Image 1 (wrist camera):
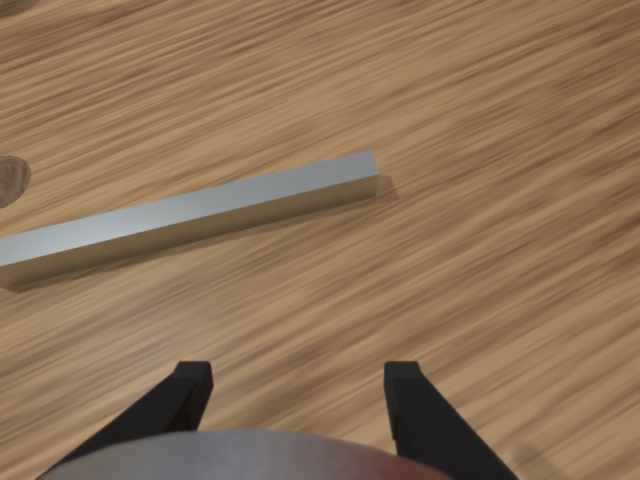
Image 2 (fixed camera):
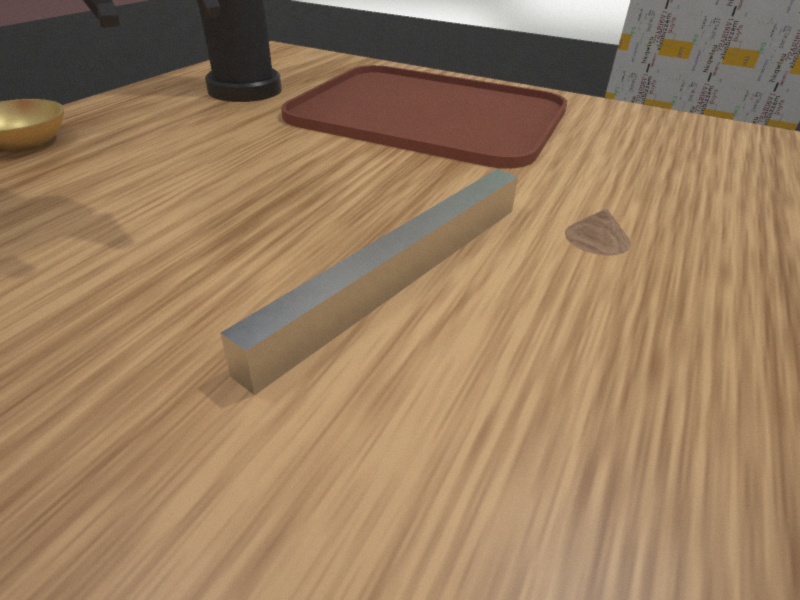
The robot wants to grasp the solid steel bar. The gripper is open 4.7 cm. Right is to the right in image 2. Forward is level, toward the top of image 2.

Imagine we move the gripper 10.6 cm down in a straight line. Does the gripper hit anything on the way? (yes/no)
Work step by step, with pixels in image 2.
Path of the gripper's tip: [163, 17] to [200, 189]
Height above the table: 14.8 cm to 4.1 cm
Nothing is in the way.
Answer: no
